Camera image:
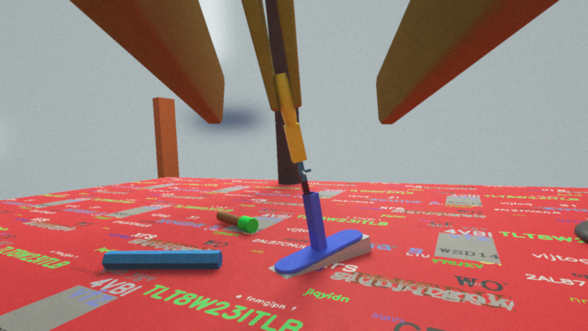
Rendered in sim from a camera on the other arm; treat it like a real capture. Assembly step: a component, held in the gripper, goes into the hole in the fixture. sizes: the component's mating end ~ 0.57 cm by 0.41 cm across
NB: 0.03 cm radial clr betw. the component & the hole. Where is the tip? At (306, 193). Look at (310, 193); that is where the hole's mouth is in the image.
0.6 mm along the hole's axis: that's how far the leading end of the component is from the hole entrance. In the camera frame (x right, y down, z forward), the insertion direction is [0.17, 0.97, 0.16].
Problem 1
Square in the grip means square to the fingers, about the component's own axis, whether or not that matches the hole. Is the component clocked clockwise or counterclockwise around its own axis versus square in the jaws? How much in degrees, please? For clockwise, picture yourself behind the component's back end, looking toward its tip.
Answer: Hard to tell from this view: probably between 32° clockwise and 24° counterclockwise. I'd look again from closer, or from another side.

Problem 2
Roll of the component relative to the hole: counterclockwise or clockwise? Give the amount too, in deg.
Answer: Hard to tell from this view: probably between 46° clockwise and 10° counterclockwise. I'd look again from closer, or from another side.

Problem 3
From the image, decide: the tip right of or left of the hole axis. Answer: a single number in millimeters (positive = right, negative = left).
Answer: -2

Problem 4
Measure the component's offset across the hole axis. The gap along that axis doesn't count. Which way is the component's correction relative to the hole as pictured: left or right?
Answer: Right

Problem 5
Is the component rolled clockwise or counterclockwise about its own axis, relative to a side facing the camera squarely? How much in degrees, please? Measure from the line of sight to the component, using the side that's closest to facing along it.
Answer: Unclear from this view: probably between 13° clockwise and 43° counterclockwise. A closer look or another angle would help.

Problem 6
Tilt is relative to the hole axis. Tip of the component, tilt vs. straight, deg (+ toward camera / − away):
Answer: -7°

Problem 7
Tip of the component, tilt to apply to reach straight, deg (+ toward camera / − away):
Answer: 7°

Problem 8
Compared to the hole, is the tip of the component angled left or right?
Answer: Right.

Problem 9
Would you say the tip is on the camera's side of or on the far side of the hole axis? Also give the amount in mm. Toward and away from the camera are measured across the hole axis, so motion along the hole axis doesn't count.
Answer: Can't tell exactly from this view: probably between 5 mm to the camera's side and 7 mm to the far side. I'd look again from closer, or from another side.
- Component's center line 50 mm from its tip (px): (290, 121)
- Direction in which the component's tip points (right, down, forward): [0.22, 0.94, 0.28]
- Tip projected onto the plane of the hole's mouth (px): (306, 194)
